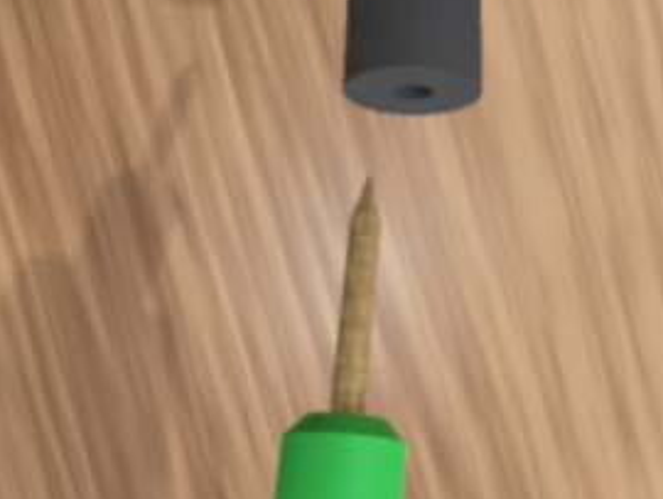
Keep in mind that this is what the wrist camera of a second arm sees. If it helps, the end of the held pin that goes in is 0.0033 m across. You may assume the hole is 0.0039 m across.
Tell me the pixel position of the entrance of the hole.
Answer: (412, 92)
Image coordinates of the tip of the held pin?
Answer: (370, 176)
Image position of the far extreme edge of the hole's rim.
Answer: (412, 99)
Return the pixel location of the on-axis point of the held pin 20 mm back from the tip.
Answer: (350, 376)
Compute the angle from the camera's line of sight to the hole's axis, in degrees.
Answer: 70
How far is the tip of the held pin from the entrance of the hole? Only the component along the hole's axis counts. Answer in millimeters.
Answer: 2.5 mm
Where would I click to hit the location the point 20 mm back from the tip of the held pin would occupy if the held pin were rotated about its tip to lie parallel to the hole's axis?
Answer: (363, 377)
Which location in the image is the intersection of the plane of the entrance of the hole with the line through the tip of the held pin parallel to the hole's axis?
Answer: (370, 153)
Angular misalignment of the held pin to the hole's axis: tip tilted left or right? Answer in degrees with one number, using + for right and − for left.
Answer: 4
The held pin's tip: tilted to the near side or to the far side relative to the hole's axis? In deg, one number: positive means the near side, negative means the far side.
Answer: -2
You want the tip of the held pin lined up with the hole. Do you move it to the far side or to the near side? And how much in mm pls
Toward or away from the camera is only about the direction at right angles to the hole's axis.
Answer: 19.2 mm to the near side
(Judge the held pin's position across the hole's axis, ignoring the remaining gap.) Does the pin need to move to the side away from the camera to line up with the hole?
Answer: No
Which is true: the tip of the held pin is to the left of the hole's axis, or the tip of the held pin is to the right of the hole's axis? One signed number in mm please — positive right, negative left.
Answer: -4.0
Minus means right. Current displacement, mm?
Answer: 4.0 mm
